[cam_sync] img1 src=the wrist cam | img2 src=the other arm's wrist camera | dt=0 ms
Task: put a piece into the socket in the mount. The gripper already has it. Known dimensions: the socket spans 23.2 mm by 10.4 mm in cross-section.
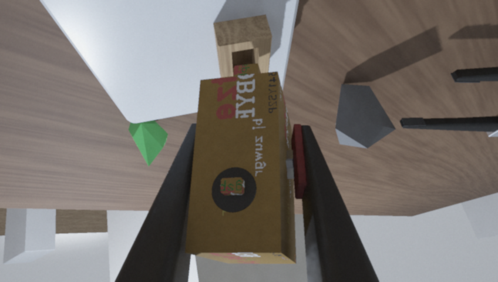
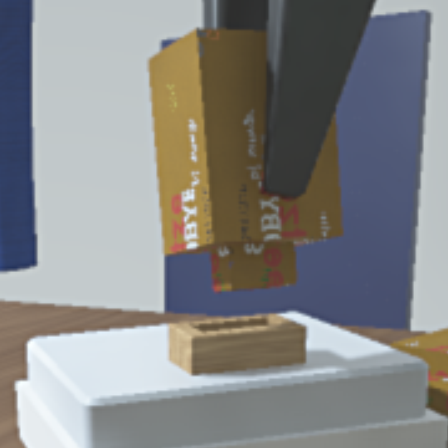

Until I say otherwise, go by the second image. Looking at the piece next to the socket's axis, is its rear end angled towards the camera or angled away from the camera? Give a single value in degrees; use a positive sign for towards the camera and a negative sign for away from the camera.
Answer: -12
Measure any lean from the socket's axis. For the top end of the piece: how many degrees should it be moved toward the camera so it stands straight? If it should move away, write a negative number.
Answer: +12°
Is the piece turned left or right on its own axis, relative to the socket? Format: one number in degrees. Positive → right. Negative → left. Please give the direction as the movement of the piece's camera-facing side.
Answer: 13
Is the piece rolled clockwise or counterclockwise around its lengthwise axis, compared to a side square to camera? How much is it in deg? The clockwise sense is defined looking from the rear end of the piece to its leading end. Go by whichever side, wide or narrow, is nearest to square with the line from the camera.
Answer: 35° counterclockwise
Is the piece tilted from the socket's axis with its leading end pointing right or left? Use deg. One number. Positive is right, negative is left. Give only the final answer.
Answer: 5
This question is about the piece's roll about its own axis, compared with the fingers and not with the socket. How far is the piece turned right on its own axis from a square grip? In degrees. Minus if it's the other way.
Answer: 13
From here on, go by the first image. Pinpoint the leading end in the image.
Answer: (252, 80)
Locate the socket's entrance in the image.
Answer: (245, 68)
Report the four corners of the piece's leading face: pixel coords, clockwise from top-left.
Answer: (234, 65), (257, 63), (267, 93), (247, 95)
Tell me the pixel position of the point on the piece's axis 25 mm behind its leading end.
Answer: (251, 142)
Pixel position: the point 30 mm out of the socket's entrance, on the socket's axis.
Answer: (262, 136)
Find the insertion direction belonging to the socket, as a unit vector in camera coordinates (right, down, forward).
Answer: [-0.20, -0.90, 0.38]
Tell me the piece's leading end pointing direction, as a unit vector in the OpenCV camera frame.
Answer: [0.02, -0.92, 0.39]
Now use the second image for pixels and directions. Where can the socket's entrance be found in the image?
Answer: (235, 324)
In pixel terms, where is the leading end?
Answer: (255, 288)
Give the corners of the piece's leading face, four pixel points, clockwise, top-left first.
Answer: (215, 292), (232, 289), (295, 284), (277, 287)
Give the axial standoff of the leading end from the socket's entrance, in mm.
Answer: 9.5
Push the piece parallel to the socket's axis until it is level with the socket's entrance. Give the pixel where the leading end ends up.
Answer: (255, 323)
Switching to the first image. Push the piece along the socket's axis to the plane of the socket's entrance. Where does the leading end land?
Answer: (247, 60)
